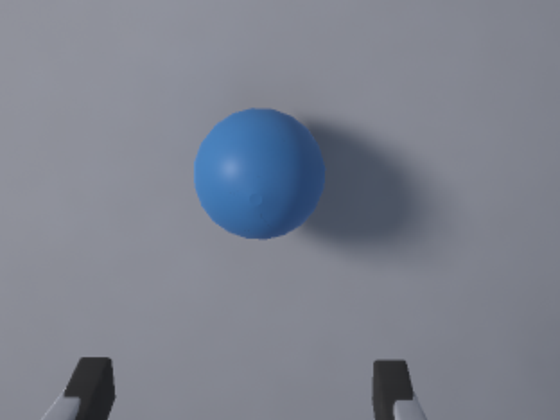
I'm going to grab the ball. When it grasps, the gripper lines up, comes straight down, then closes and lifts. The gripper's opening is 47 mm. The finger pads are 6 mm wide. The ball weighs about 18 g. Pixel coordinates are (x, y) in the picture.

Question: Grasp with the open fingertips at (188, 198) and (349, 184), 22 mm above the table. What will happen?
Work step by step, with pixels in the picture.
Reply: Way in: clear.
The fingers overlap it by 16 mm from their tips.
Width at the pads: 36 mm
Once gripped, the pads press on it about 15° from head-on.
Weight: about 18 g
Center of mass: (259, 173), 5 mm horizontally from the middle of where it's gripped
The pads can hold that.
Answer: It's held firmly, and lifts cleanly.
